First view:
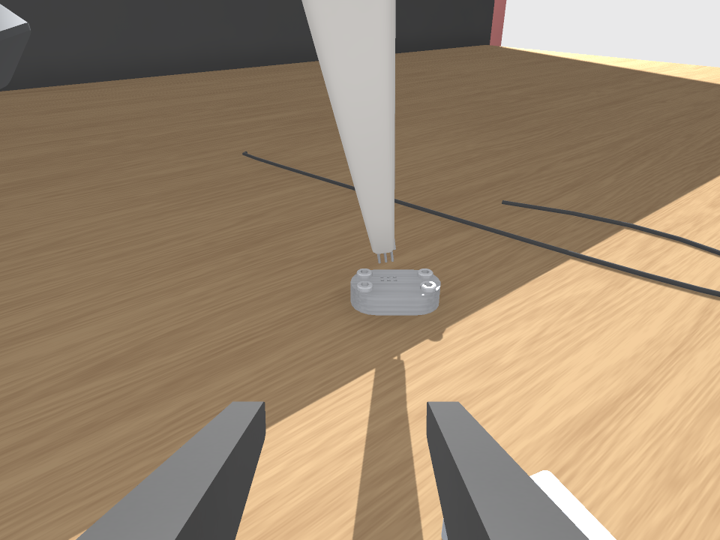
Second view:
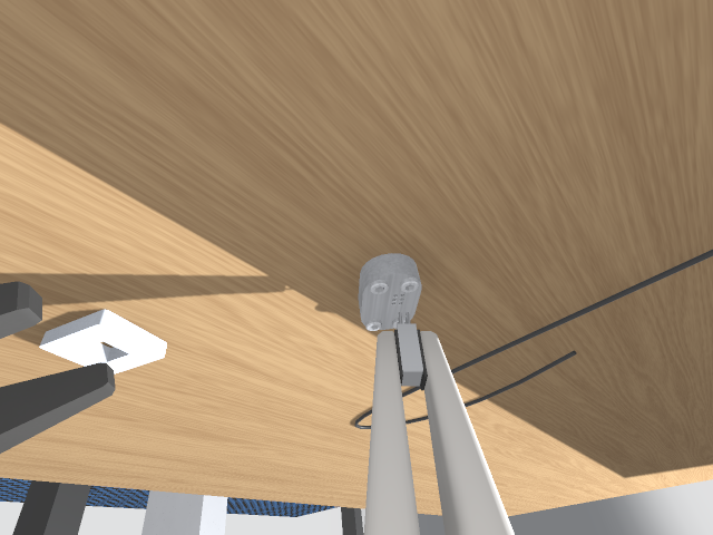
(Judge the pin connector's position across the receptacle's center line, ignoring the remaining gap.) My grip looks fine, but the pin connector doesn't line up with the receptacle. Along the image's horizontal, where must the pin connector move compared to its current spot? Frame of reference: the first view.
To the right of it.
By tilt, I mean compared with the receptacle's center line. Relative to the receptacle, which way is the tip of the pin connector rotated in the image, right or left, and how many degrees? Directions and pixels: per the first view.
Right, 8 degrees
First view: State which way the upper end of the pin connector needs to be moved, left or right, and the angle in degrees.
Right, 8 degrees
